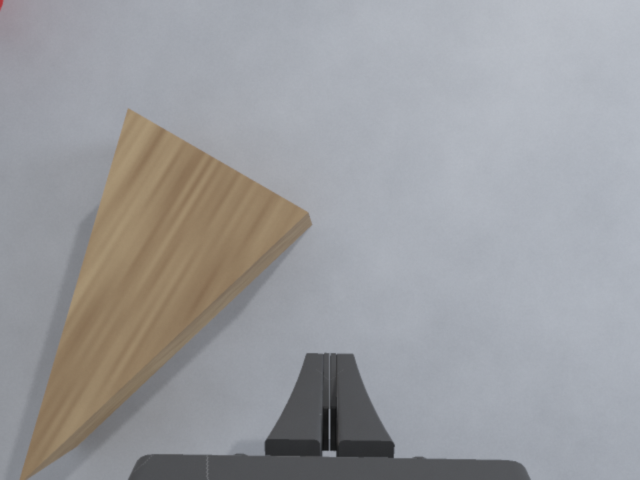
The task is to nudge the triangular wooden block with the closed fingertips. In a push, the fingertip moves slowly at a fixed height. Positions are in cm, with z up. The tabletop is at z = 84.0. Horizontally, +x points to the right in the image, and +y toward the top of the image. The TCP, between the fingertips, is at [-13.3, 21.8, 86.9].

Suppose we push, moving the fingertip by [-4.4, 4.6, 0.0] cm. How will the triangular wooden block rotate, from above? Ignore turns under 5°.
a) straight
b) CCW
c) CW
b

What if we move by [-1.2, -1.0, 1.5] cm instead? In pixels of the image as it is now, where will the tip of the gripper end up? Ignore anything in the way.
[288, 418]
